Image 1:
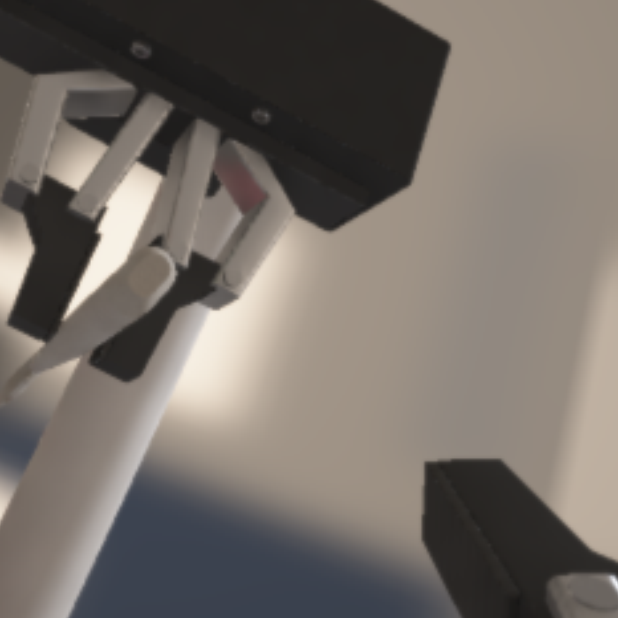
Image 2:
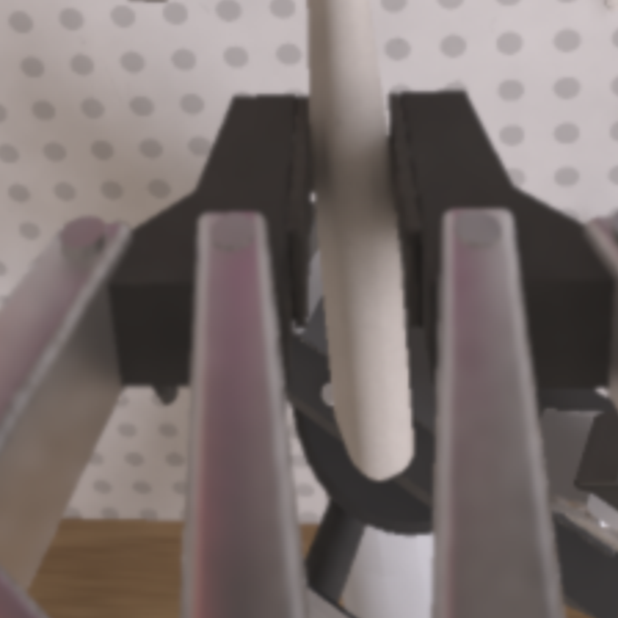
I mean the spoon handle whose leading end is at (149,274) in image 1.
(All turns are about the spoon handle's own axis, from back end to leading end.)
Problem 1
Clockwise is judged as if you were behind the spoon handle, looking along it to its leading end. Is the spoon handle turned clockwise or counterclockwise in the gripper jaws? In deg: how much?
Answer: 18 degrees counterclockwise

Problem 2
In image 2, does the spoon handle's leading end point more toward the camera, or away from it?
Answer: away

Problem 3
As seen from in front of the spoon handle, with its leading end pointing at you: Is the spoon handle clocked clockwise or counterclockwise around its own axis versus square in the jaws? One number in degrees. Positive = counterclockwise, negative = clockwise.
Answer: -18

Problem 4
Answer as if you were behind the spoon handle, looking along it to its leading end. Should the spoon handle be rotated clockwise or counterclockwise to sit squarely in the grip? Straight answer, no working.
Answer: clockwise

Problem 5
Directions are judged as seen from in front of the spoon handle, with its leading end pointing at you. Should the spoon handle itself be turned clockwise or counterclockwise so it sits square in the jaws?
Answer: counterclockwise
